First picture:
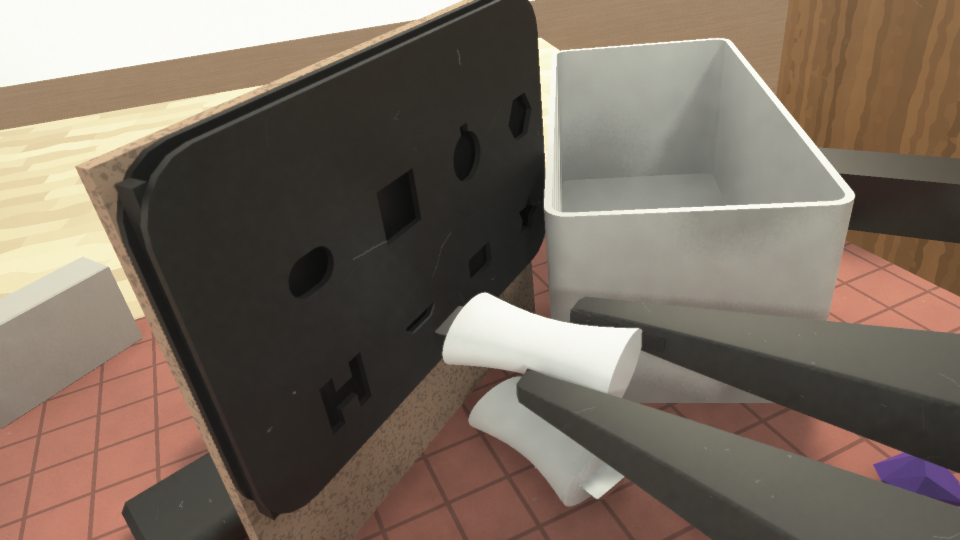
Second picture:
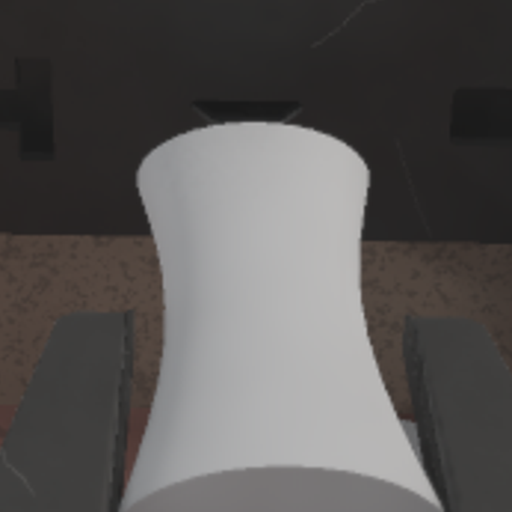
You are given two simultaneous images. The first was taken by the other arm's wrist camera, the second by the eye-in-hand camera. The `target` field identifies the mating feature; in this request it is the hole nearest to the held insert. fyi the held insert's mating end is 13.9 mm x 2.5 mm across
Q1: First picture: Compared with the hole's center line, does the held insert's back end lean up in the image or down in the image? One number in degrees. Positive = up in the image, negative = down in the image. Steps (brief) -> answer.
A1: Leading end at (447, 321)
50 mm back along its center line: (611, 365)
If it were straight, that would be at (609, 368)
The difference has a component of 3.3 px up in the image
At about 3.9 px/mm, that's 3.3 / 3.9 = 0.8 mm
Its back end leans asin(0.8 / 50) = 1° that way, so its leading end points down in the image
Answer: 1
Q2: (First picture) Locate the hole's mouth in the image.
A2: (421, 319)
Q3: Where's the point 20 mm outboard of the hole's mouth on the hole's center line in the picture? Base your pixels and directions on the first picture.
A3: (478, 336)
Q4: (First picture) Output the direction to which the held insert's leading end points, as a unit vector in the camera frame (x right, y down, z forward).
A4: [-0.87, -0.19, 0.46]
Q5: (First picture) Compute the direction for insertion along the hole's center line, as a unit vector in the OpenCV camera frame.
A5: [-0.85, -0.20, 0.48]
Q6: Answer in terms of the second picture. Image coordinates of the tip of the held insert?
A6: (250, 143)
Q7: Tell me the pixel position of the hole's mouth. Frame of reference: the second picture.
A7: (247, 113)
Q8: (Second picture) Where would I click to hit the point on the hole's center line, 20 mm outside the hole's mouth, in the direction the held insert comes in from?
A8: (250, 210)
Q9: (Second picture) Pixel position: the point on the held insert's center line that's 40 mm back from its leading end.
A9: (271, 403)
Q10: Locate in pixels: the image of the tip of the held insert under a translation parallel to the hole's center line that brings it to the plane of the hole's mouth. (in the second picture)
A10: (248, 101)
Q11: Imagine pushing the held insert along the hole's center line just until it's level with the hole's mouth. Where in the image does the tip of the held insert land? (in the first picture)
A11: (421, 314)
